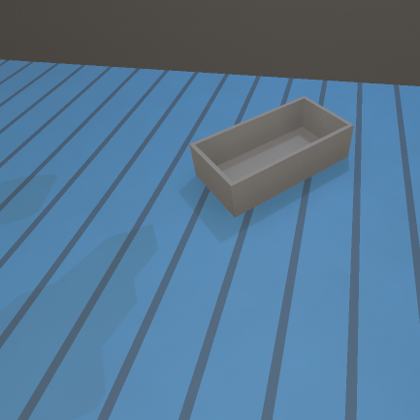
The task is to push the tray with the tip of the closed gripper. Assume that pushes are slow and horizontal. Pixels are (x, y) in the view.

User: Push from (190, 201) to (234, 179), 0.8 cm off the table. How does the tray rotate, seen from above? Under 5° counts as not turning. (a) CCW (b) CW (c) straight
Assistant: c
